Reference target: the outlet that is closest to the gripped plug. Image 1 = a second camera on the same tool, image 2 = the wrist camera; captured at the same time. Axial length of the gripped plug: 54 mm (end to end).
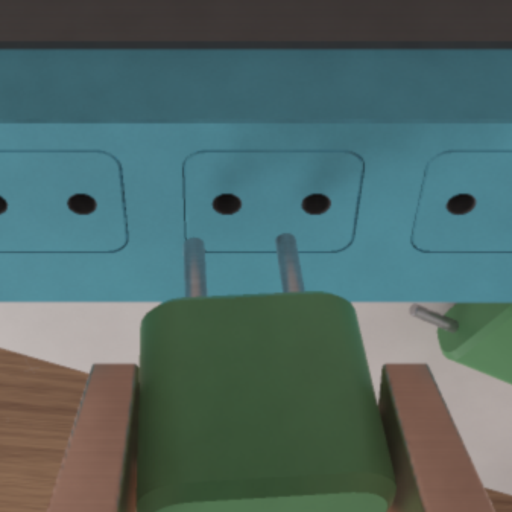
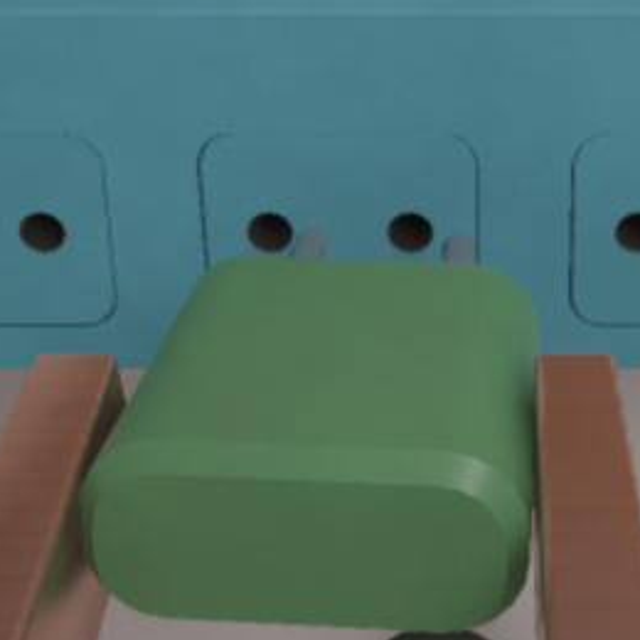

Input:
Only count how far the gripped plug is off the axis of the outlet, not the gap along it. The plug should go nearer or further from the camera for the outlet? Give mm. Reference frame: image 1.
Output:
Nearer, 2.5 mm.

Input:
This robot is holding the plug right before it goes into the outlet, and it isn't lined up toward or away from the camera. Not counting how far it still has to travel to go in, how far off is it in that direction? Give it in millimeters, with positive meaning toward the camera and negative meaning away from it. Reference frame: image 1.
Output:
-2.5 mm

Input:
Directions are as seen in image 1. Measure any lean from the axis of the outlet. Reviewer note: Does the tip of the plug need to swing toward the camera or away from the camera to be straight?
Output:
The tip needs to swing 4° away from the camera.

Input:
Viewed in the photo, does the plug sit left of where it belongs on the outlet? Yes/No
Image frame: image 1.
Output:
Yes

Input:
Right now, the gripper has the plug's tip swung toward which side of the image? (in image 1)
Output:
Left

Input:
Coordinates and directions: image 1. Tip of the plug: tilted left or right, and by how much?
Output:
Left by 3°
